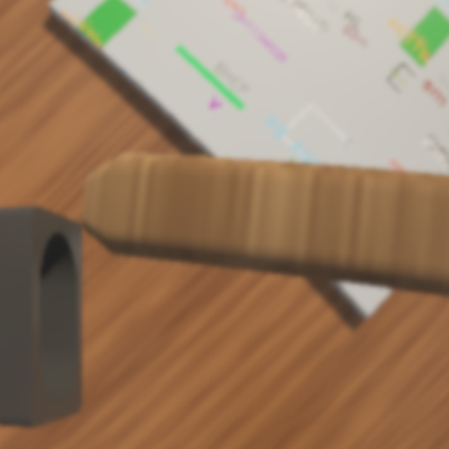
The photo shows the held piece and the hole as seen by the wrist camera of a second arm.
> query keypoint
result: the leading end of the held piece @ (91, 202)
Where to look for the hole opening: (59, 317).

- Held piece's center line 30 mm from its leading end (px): (343, 223)
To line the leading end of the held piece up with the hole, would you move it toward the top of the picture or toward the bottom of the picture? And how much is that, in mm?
Down, 13 mm
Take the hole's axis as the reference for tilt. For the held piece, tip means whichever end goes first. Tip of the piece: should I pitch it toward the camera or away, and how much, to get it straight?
Toward, 13°
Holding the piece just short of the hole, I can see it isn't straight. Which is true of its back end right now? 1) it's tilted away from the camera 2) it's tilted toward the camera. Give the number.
2
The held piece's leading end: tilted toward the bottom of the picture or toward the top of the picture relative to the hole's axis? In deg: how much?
Up, 7 degrees
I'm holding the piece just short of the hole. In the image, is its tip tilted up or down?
Up
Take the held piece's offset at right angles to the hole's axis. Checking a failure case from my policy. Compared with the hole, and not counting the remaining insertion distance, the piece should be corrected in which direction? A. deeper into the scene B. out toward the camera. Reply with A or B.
B
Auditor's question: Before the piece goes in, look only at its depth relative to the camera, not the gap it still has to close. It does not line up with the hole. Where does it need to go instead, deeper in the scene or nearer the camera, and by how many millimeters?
Nearer the camera, 9 mm
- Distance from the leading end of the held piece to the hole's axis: 16 mm
